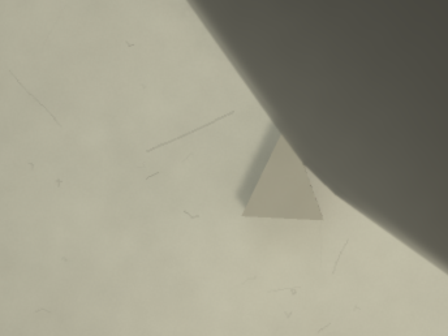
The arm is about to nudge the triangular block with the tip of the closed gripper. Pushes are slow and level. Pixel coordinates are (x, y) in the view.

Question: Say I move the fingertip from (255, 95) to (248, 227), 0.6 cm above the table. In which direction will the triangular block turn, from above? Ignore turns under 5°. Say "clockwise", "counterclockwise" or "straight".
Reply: counterclockwise

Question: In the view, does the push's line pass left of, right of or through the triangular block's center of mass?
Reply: Left of it

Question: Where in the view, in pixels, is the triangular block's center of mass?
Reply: (285, 185)

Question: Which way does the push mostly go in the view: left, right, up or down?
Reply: down
